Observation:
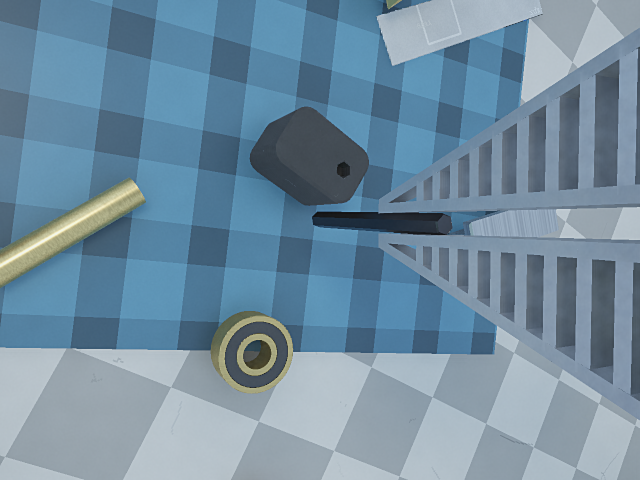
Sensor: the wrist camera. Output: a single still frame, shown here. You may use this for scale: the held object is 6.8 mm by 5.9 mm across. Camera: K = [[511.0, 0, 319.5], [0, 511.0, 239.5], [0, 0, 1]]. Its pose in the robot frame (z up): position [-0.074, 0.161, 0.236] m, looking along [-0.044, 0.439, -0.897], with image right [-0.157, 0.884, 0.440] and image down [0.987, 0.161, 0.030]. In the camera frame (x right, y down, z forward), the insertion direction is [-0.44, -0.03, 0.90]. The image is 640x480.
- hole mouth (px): (344, 169)
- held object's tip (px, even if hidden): (318, 219)
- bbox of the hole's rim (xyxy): [337, 161, 350, 177]
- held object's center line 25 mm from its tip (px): (349, 220)
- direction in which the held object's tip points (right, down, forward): [-0.47, -0.06, 0.88]
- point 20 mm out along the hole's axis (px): (367, 165)
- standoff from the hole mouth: 10.5 mm
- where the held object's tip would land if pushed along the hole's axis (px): (307, 219)
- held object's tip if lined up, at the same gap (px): (355, 167)
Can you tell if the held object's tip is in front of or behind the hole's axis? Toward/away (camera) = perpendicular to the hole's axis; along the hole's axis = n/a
in front
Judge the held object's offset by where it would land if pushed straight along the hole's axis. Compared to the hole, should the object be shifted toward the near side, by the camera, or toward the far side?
Toward the far side, 20.4 mm.
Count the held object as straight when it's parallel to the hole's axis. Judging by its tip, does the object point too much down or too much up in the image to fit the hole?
up
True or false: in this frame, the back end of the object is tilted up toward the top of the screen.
False
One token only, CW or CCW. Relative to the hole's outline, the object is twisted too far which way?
CCW
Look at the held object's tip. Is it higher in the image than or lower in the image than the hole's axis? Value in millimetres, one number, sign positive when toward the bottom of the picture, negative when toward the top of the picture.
+19.8
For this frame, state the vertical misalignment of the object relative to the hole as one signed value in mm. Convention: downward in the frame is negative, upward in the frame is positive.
-19.8 mm
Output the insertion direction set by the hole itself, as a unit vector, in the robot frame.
[0.00, 0.00, -1.00]
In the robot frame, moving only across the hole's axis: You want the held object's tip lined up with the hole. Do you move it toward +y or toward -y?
+y
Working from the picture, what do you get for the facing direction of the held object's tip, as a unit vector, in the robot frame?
[-0.02, -0.04, -1.00]
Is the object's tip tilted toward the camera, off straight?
Yes.
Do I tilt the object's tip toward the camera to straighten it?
No.
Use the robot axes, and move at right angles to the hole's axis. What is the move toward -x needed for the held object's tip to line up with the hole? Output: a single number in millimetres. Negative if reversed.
+24.9
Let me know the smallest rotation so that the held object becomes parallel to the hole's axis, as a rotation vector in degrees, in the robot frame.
[2, -1, 0]
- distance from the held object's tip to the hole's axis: 28.4 mm
